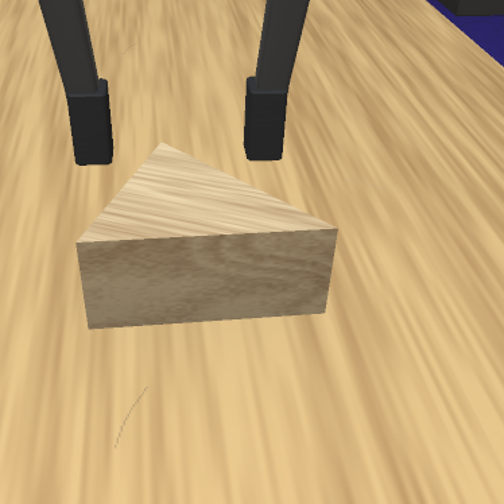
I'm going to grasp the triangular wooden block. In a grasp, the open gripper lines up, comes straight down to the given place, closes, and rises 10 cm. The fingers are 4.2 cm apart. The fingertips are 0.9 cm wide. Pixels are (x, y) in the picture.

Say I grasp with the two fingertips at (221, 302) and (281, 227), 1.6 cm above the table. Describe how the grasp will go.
It's held firmly, and lifts cleanly.
